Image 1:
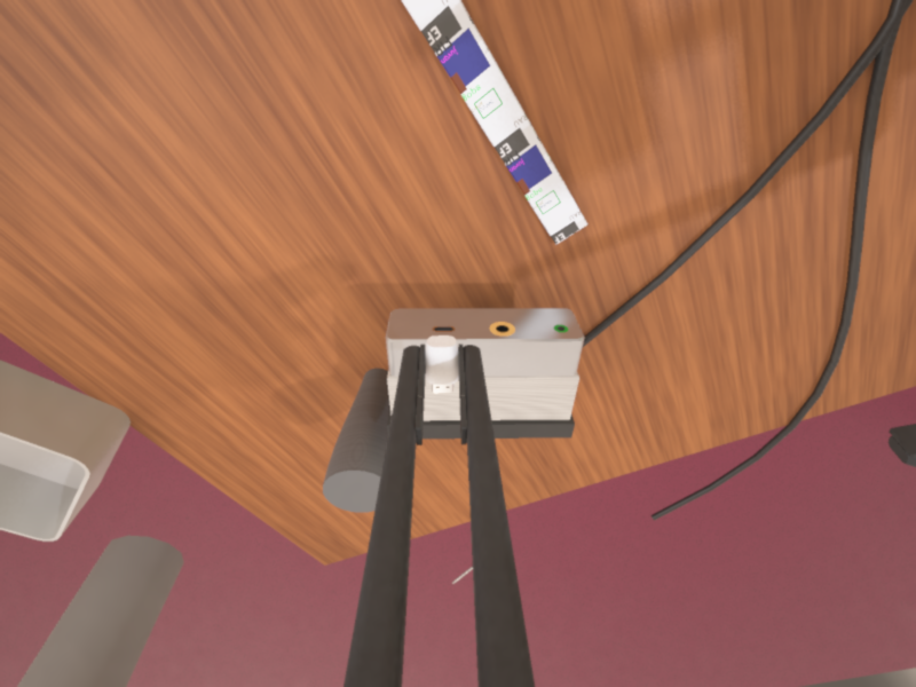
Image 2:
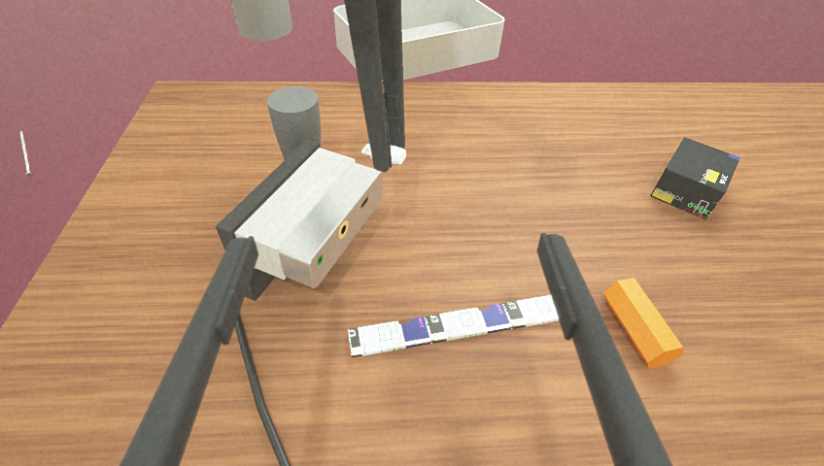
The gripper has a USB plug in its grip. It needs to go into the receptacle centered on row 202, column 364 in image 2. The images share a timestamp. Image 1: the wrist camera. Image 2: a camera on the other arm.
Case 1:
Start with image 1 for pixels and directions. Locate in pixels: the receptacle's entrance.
(443, 329)
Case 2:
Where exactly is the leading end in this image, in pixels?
(442, 390)
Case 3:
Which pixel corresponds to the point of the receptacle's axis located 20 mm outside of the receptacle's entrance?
(443, 291)
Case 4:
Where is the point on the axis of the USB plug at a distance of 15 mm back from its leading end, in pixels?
(442, 362)
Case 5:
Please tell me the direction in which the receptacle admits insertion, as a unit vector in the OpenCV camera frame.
[-0.01, 0.81, 0.59]
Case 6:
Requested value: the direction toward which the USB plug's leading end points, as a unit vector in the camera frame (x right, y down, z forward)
[0.00, 0.75, 0.66]
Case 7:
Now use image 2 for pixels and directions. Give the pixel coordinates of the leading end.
(364, 148)
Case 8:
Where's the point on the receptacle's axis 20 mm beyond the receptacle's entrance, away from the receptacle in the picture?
(391, 211)
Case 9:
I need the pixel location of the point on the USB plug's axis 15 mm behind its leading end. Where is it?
(387, 153)
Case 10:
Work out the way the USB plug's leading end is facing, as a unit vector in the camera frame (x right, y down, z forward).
[-0.91, -0.26, 0.32]
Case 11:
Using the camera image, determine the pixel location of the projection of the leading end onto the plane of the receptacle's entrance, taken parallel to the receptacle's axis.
(361, 147)
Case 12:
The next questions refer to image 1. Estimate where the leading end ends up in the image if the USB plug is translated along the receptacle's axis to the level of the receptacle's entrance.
(442, 394)
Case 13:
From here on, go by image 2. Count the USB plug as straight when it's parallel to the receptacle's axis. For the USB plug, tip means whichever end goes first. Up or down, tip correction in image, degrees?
Up 4°
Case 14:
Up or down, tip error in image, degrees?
Down 4°
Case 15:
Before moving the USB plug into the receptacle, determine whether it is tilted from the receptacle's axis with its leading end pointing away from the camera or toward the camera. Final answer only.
away
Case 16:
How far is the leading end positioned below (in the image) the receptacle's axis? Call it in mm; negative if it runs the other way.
-32
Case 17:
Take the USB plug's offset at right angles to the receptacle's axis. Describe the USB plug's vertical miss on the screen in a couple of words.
Too far up
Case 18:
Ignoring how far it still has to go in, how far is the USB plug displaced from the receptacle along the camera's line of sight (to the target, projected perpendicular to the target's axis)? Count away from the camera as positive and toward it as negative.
-31 mm
